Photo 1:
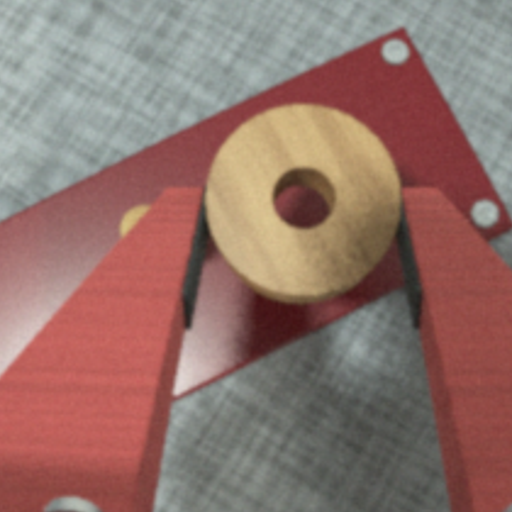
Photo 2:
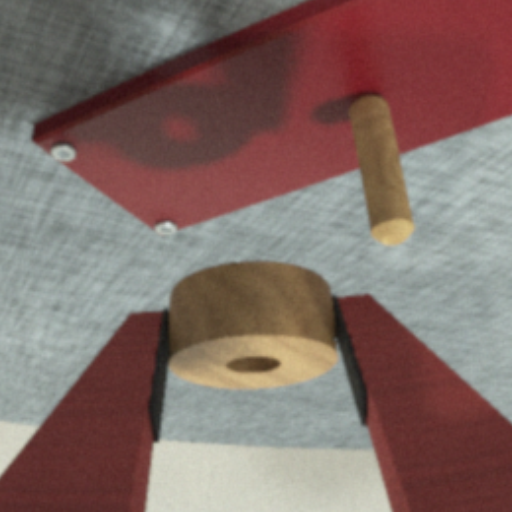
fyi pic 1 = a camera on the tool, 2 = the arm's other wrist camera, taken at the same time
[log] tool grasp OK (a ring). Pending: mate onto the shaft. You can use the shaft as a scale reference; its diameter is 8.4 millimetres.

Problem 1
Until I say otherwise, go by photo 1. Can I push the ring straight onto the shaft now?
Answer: No. Move the ring 27.6 mm left and 0.6 mm down in the image. Then guide it straight on.
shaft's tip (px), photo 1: (142, 227)
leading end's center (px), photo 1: (301, 214)
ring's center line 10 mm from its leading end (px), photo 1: (303, 202)
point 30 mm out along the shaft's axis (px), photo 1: (107, 190)
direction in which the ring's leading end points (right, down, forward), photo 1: [-0.03, 0.18, 0.98]
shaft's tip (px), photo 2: (394, 239)
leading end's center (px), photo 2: (250, 296)
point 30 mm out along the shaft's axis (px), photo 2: (420, 392)
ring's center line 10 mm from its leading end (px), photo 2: (252, 348)
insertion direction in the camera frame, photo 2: [-0.05, -0.81, 0.58]
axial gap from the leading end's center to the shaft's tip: 9.0 mm
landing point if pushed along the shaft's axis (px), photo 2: (247, 252)
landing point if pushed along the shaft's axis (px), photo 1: (300, 224)

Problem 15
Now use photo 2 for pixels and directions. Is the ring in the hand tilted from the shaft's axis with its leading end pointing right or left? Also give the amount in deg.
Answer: right, 1 degree
